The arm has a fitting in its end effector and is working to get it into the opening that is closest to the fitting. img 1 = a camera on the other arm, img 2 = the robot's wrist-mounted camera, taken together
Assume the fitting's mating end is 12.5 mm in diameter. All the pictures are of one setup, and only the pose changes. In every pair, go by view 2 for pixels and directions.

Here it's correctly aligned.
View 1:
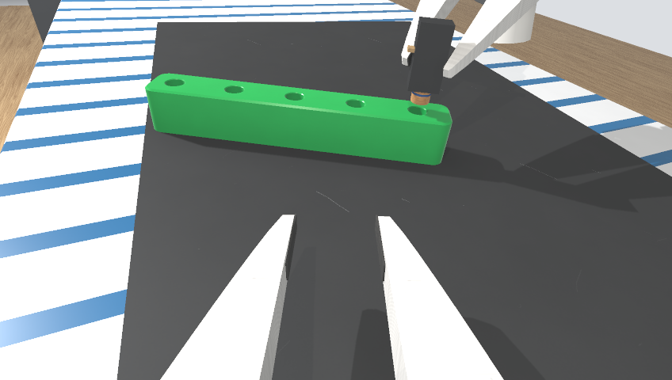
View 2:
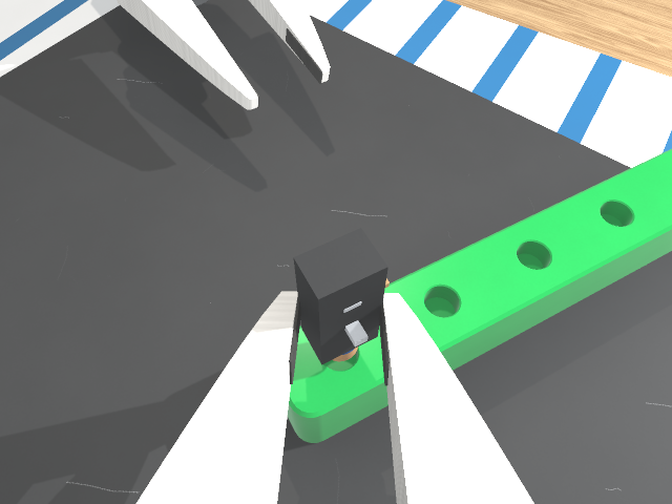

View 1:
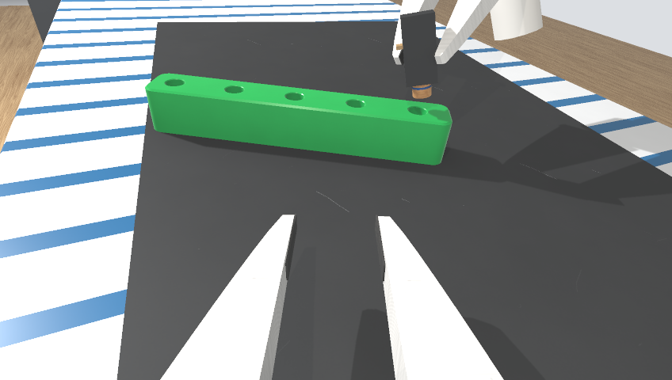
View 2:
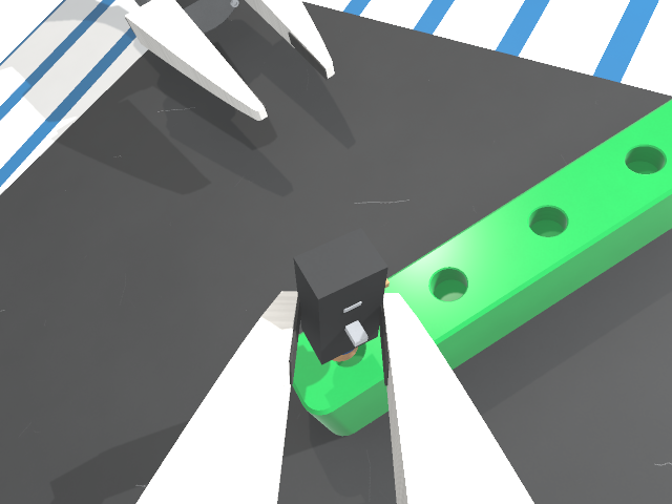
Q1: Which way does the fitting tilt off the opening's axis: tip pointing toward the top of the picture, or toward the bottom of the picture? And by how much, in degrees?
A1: 2.3° down

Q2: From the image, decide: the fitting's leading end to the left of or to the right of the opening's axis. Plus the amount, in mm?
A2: 0 mm

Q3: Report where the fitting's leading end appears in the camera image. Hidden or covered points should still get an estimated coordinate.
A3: (339, 344)

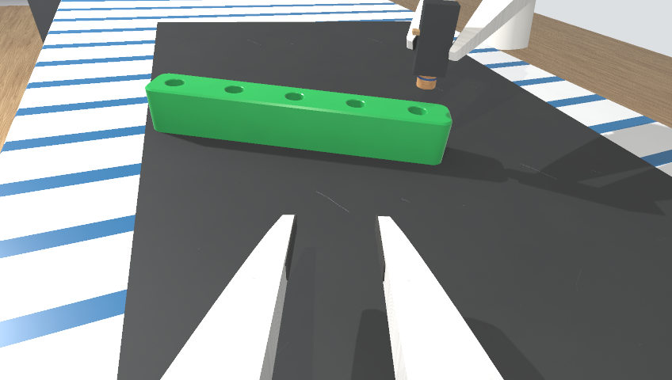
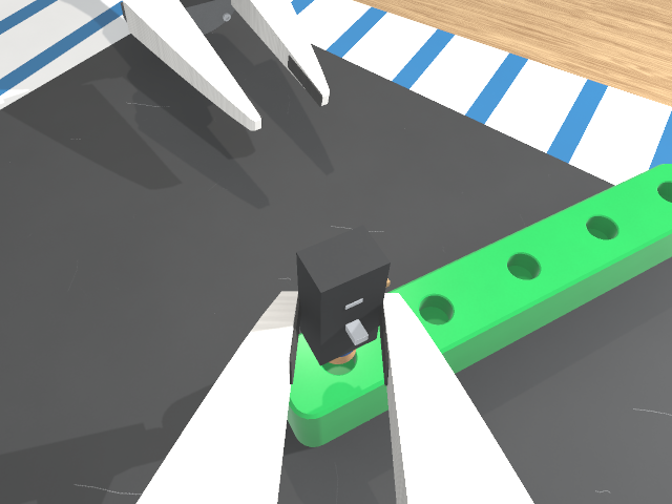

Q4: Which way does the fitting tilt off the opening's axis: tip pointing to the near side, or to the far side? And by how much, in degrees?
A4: 0.2° to the near side

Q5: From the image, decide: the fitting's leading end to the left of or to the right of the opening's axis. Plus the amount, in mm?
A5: 0 mm

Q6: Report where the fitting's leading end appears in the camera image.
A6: (337, 347)

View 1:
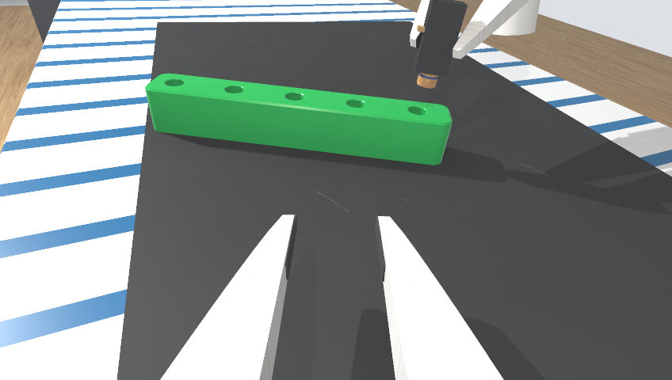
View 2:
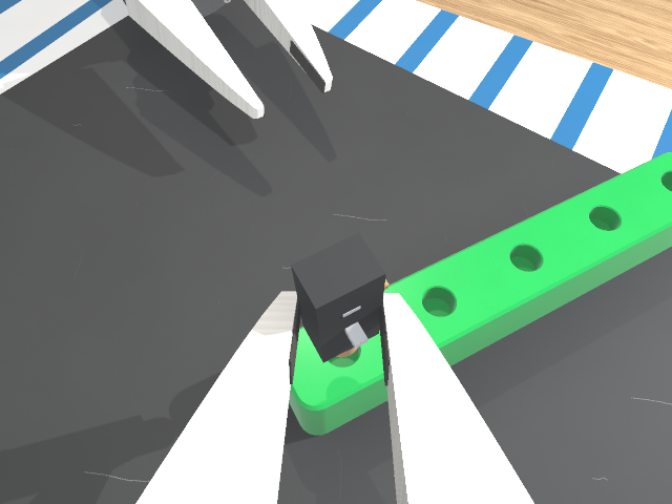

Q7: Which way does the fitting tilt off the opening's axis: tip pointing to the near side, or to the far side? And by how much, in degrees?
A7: 4.2° to the far side

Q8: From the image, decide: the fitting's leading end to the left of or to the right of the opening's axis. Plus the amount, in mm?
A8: 0 mm

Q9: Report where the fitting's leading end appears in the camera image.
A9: (341, 339)

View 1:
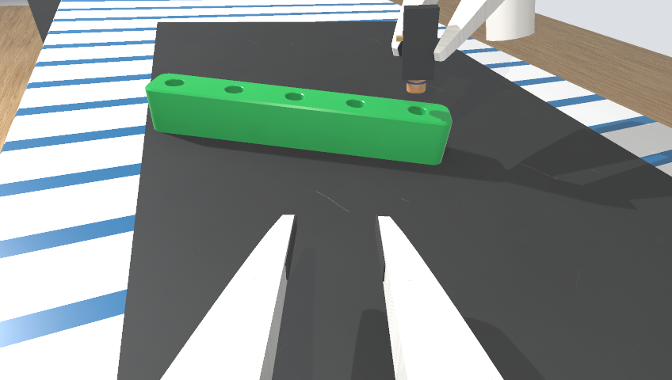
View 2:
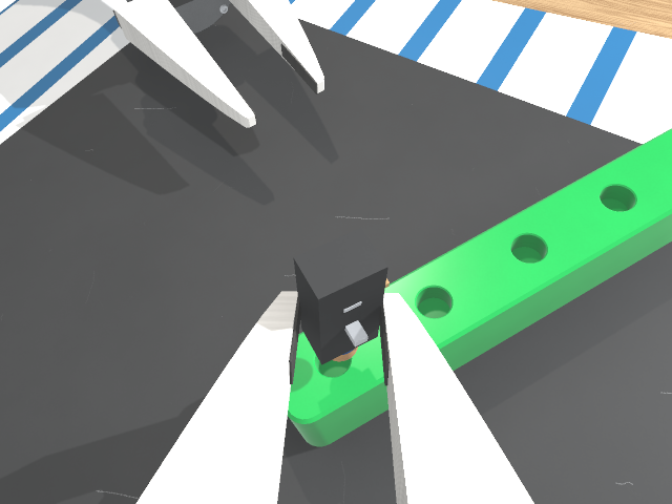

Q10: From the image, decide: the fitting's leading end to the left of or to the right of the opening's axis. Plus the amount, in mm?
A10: 4 mm right

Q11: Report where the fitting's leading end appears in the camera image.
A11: (339, 344)

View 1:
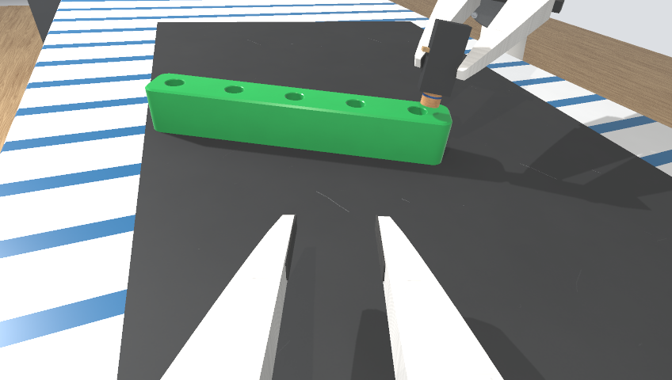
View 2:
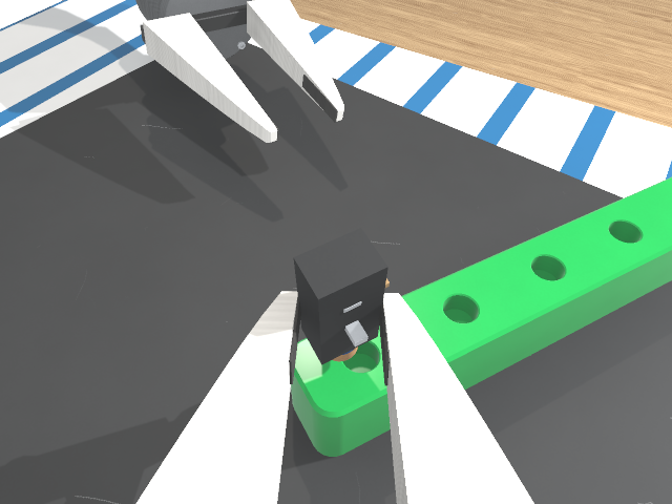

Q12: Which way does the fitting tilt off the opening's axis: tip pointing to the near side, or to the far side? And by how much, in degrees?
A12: 9.1° to the far side

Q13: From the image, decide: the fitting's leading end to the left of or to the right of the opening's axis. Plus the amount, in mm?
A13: 7 mm left

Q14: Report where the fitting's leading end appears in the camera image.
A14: (339, 344)
